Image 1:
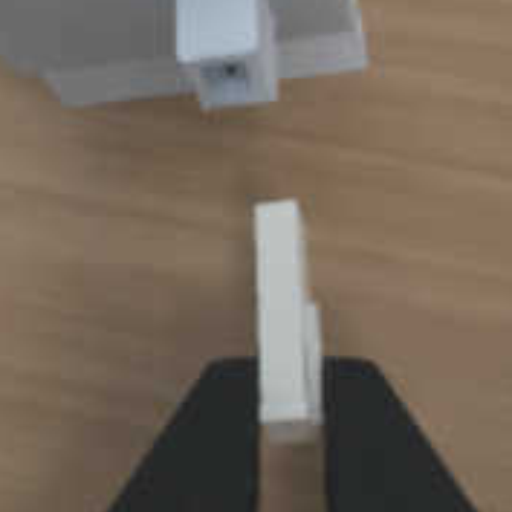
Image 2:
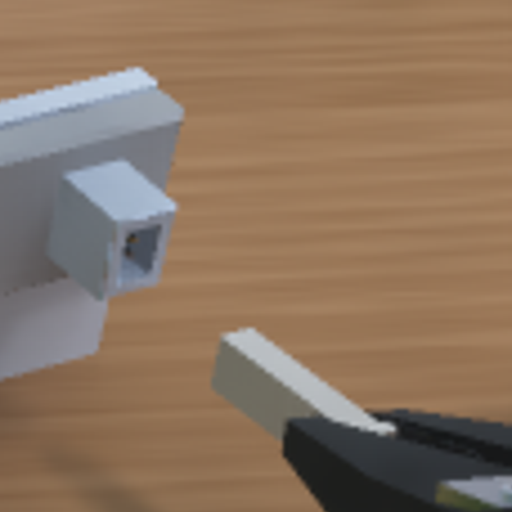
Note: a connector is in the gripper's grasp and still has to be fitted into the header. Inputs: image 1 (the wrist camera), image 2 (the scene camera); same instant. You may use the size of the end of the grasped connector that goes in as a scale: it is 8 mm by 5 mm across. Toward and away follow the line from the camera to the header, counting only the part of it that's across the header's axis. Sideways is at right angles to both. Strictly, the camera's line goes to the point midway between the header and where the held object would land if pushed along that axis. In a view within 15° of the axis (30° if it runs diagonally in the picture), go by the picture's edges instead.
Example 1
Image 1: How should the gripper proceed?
Tilt the connector's rear end 4 degrees away from the camera, pivoting on its leading end. Move the connector 5.8 mm left and 6.4 mm towards the camera. Then push it straight in.

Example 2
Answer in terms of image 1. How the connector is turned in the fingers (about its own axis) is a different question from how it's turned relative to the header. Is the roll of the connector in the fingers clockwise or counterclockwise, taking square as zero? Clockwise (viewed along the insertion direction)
counterclockwise
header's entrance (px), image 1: (229,82)
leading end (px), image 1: (281,215)
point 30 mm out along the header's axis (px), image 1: (236,310)
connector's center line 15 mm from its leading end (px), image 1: (285,327)
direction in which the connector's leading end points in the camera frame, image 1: [-0.04, -0.91, 0.42]
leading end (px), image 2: (229,356)
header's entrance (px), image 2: (139,254)
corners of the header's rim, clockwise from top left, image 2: (128,232), (162,223), (149,276), (115,285)
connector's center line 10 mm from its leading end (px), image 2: (279,394)
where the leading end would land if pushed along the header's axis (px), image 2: (155,292)
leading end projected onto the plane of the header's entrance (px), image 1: (275,105)
